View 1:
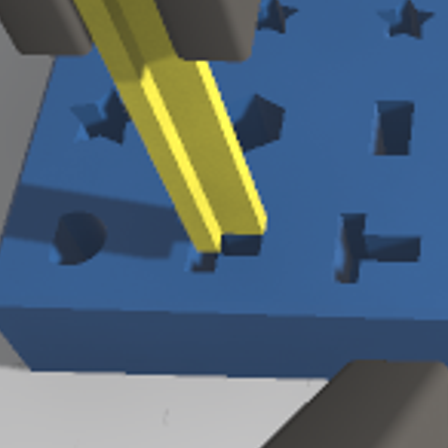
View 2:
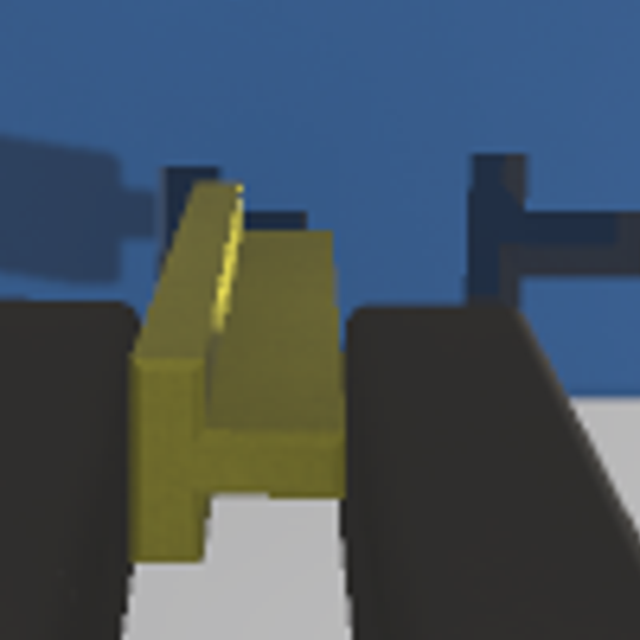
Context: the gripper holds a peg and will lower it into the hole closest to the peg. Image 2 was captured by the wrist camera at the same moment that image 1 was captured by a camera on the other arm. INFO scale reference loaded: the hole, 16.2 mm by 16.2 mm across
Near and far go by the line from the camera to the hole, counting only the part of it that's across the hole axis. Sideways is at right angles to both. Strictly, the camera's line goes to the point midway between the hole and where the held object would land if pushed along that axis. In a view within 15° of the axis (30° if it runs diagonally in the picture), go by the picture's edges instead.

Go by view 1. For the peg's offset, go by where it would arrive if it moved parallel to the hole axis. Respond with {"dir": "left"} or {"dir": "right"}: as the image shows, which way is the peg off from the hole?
{"dir": "right"}
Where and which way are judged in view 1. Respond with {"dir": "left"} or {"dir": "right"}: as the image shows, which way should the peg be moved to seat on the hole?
{"dir": "left"}
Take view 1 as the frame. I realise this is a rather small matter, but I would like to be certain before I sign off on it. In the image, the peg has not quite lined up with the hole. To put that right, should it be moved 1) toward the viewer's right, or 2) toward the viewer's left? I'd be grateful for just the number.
2
